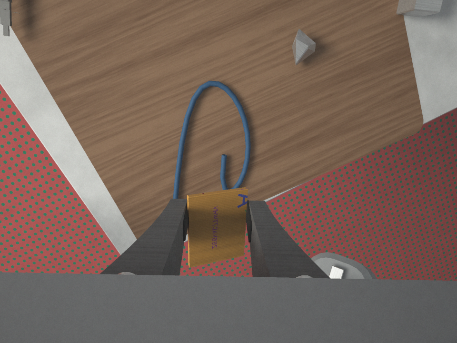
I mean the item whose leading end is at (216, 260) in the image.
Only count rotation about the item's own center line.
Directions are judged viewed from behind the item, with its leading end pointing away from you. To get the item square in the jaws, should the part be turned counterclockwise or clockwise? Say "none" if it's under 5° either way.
Clockwise

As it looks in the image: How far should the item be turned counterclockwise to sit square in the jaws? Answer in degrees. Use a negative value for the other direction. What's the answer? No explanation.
-20

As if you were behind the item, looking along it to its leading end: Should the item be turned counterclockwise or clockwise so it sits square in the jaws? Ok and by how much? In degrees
Clockwise, 20°

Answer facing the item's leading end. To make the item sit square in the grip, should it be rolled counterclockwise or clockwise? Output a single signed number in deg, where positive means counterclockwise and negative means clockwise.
20
